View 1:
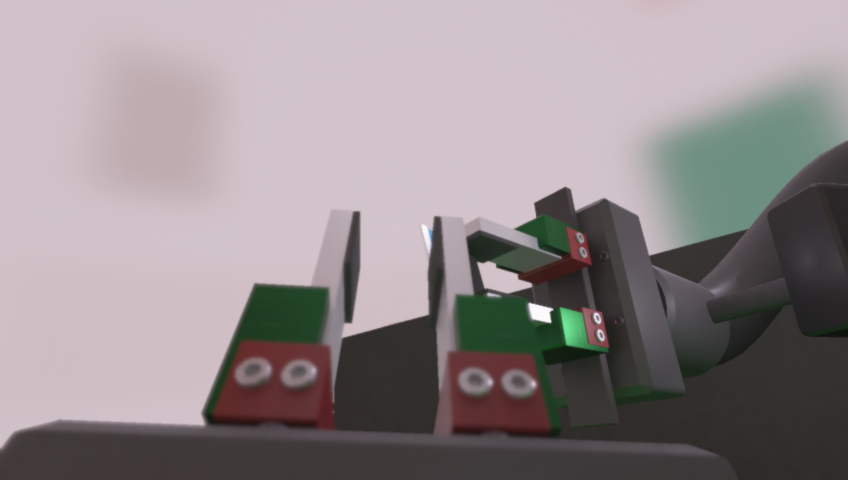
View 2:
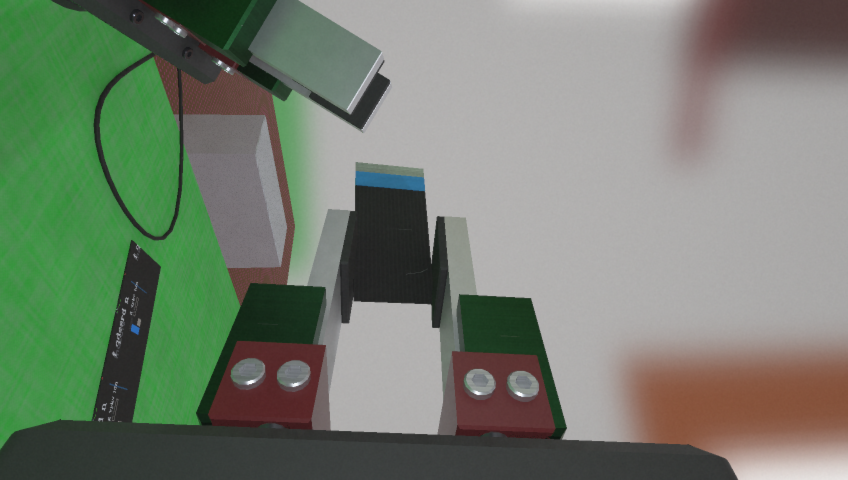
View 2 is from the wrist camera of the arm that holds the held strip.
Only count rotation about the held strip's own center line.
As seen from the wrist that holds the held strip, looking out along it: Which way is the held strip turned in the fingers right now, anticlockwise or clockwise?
Clockwise

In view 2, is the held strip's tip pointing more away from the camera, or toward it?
Away

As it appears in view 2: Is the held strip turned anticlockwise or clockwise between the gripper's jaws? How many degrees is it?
8° clockwise

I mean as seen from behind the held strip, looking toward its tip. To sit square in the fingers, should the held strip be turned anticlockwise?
Yes
